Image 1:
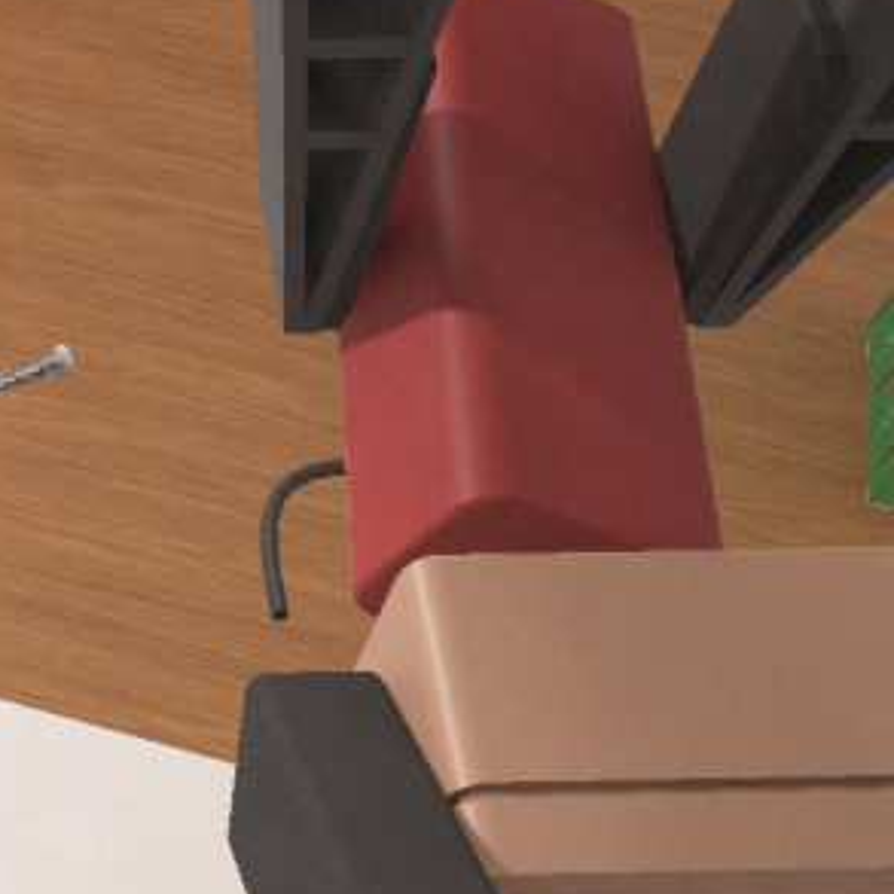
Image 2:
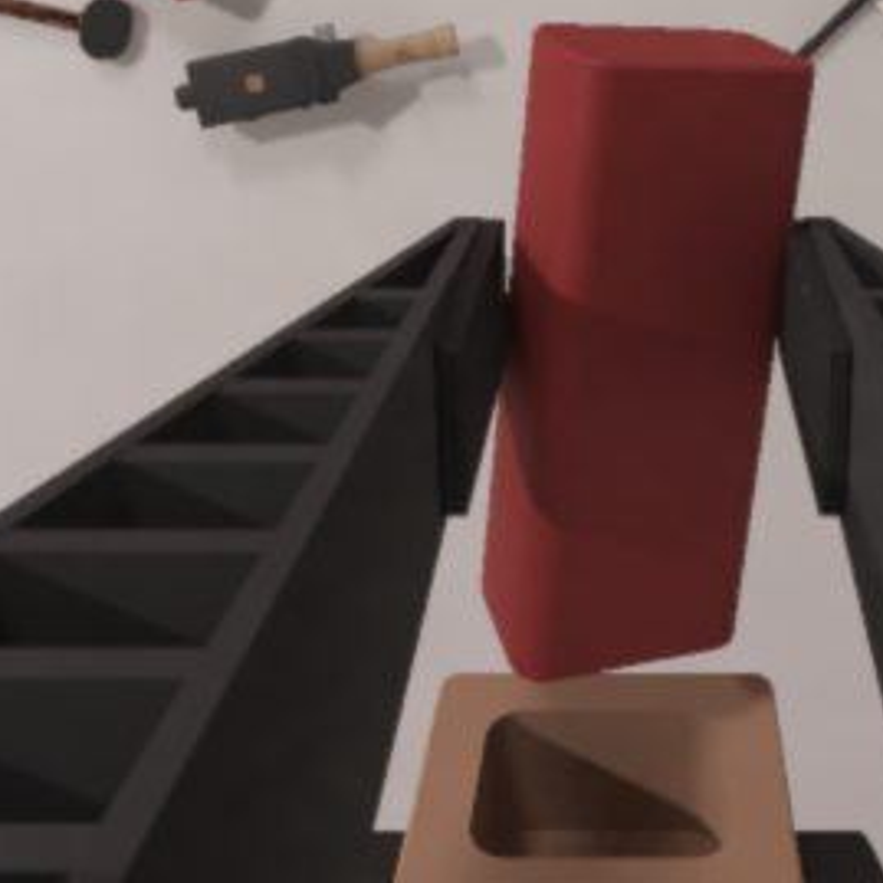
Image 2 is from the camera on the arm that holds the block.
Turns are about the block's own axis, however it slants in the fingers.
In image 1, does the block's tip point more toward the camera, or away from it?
Toward
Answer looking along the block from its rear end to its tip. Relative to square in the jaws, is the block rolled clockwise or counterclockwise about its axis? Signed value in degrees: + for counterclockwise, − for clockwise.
22
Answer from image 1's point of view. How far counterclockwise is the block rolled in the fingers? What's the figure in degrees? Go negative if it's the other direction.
-22
